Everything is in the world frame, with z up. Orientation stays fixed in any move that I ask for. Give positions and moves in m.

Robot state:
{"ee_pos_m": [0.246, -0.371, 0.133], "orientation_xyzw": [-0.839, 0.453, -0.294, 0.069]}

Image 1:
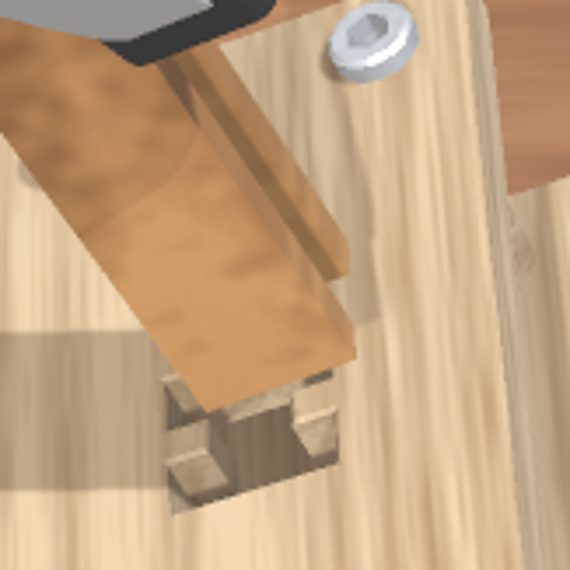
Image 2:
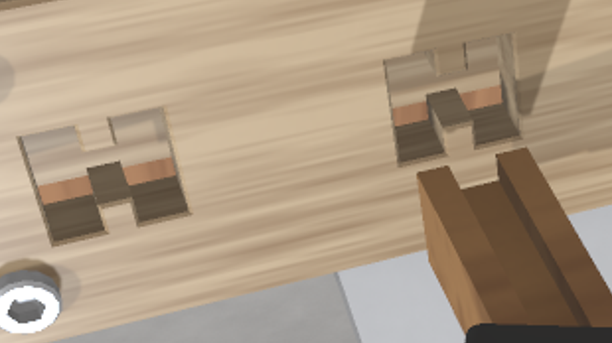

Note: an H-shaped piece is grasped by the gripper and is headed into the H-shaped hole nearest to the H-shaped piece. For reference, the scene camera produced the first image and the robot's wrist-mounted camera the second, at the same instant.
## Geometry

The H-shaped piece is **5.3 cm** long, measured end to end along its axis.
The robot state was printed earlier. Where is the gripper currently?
[0.246, -0.371, 0.133]
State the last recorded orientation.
[-0.839, 0.453, -0.294, 0.069]
